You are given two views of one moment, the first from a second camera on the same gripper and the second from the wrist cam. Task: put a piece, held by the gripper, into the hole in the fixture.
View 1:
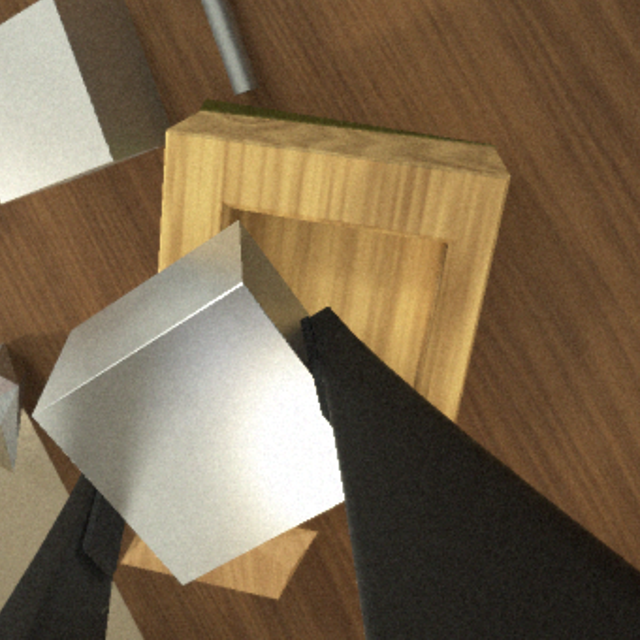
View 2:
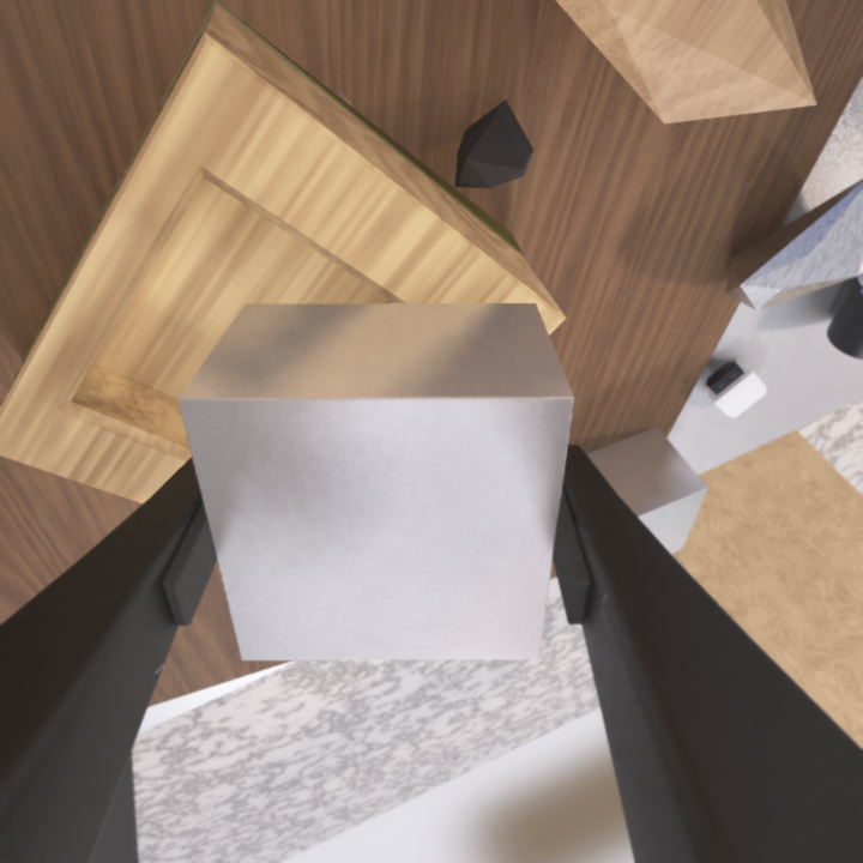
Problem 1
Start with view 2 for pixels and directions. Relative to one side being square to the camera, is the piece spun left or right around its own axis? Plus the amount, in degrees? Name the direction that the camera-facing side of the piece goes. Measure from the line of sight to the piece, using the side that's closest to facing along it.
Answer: Left, 7°
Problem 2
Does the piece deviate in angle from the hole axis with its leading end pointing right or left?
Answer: Right
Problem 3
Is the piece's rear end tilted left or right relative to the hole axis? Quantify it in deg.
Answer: Left, 12°
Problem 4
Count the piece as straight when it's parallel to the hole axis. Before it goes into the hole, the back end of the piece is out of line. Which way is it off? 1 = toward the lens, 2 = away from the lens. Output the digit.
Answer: 1
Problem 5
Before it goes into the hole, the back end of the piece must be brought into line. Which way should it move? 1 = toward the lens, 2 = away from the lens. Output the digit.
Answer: 2
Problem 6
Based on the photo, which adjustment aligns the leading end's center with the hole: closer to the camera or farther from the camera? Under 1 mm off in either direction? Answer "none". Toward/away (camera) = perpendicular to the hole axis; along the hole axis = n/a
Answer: Closer
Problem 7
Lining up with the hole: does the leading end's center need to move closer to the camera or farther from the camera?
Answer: Closer
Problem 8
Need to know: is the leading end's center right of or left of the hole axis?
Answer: Right
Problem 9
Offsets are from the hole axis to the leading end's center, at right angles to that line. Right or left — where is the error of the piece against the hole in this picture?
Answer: Right
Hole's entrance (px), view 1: [320, 324]
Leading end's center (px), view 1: [213, 353]
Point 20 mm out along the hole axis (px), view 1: [309, 364]
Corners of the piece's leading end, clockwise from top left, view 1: [71, 329], [239, 219], [356, 377], [191, 471]
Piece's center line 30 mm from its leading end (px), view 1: [211, 428]
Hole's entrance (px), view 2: [263, 373]
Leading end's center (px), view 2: [395, 427]
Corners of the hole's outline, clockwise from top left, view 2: [204, 183], [446, 340], [302, 500], [68, 407]
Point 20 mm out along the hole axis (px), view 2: [263, 437]
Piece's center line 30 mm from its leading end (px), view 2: [386, 523]
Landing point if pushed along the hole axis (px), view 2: [387, 395]
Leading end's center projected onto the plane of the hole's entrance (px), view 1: [224, 334]
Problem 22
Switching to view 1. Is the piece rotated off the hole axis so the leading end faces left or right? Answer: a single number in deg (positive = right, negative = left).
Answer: -14
